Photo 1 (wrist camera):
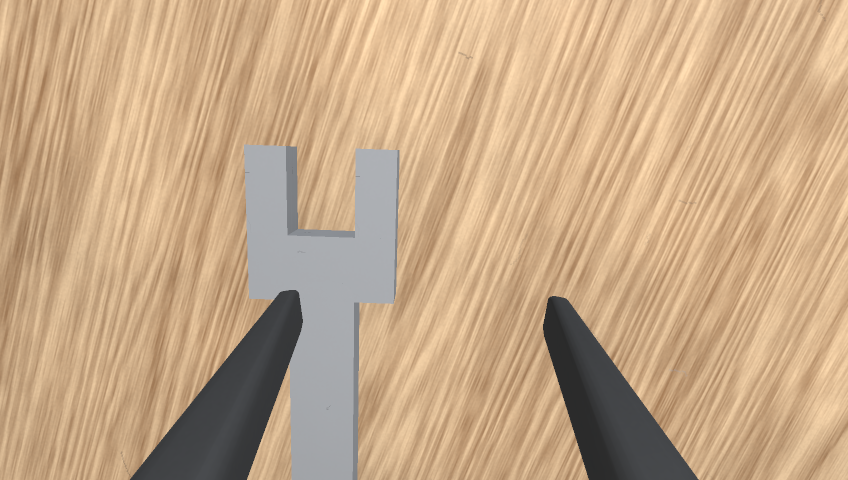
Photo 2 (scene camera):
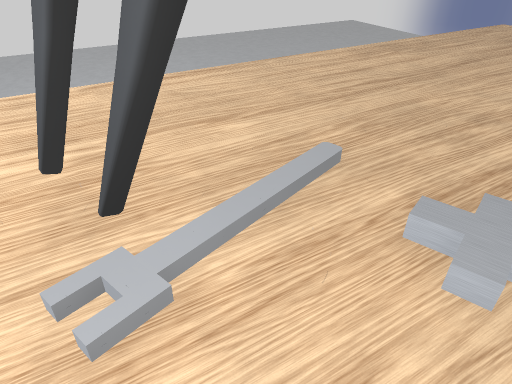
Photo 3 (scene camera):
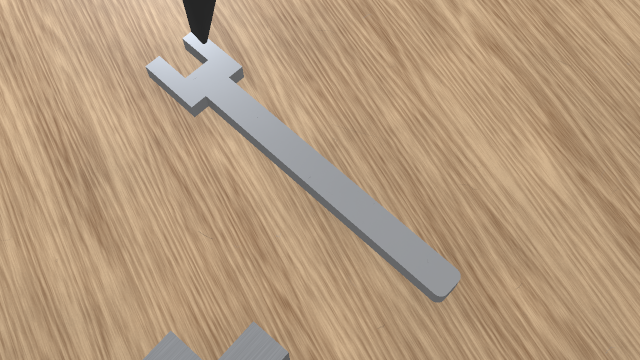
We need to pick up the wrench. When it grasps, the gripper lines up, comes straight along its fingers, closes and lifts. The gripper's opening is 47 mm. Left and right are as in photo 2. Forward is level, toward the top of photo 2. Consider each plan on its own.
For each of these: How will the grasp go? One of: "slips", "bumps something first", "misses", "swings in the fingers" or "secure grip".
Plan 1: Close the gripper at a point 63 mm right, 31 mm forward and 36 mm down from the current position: secure grip
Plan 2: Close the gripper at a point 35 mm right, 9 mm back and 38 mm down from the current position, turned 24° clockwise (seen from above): slips
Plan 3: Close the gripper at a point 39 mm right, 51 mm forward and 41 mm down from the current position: bumps something first
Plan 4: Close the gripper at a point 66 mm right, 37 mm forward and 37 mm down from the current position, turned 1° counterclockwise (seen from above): secure grip
